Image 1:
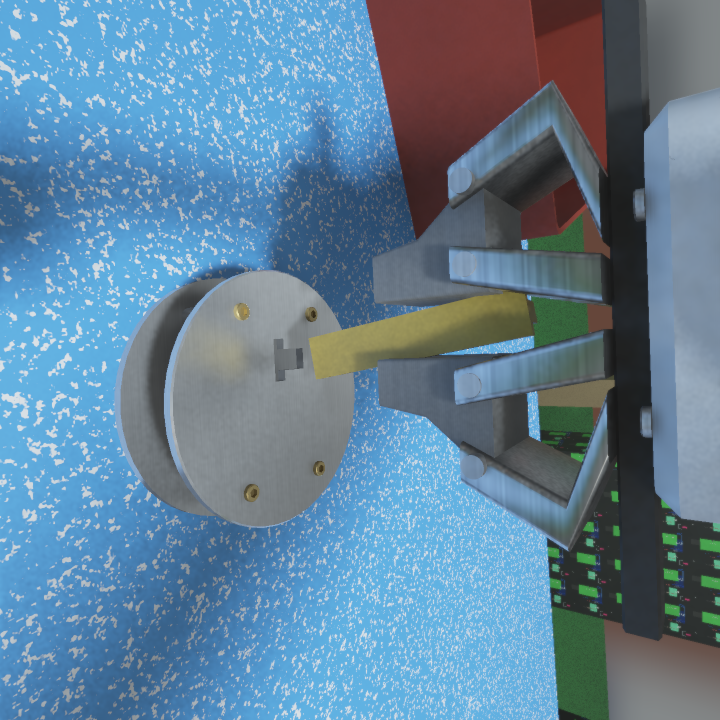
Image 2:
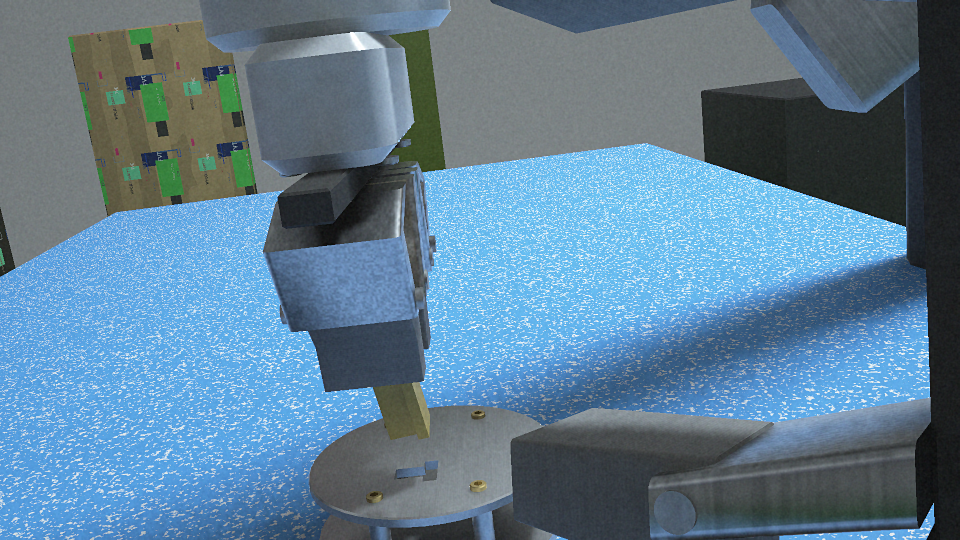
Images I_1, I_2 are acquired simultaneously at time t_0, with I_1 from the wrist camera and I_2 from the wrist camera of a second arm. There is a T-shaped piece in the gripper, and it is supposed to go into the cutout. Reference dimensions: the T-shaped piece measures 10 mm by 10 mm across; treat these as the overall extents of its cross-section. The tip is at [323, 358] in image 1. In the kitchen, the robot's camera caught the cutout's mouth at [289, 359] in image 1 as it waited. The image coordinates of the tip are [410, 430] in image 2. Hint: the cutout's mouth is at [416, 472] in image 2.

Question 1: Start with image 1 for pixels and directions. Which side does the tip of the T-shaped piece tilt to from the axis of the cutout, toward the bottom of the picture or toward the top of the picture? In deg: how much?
down, 9°
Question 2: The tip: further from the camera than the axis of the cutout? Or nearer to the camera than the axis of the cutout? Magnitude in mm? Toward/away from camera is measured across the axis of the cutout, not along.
0 mm
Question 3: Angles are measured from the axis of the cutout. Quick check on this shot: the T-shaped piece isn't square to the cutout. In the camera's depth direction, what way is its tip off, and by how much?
Toward the camera, 7°
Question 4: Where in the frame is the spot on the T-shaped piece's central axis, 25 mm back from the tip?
[416, 337]
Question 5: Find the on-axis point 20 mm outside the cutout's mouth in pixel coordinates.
[351, 357]
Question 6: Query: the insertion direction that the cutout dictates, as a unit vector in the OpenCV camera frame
[-0.82, 0.02, 0.57]
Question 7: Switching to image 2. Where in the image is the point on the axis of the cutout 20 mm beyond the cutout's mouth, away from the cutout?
[405, 398]
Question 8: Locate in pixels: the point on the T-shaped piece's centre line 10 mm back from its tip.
[399, 397]
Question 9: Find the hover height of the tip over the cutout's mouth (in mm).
11 mm
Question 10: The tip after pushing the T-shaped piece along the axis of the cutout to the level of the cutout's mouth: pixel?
[416, 472]
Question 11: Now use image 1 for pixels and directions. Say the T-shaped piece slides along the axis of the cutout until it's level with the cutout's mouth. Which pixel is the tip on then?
[289, 359]
